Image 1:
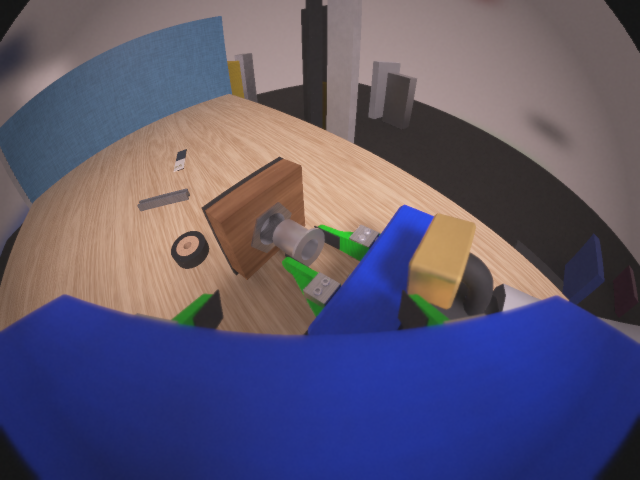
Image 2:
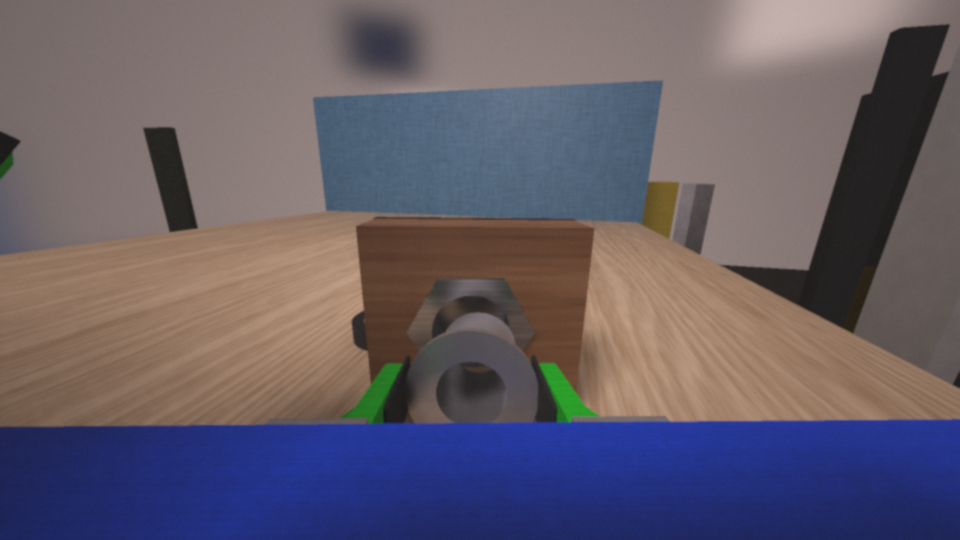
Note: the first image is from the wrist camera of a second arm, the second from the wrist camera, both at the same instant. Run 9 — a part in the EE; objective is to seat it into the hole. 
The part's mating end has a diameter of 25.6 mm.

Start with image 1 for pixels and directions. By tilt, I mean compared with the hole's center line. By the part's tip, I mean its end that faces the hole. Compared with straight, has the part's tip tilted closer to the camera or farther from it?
Farther from the camera.
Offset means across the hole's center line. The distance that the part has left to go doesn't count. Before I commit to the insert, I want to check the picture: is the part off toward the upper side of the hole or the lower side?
It's off toward the upper side in the picture.
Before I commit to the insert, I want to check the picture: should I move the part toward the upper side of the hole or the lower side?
Move it toward the lower side in the picture.
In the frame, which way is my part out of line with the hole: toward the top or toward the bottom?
top
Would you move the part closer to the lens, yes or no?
Yes
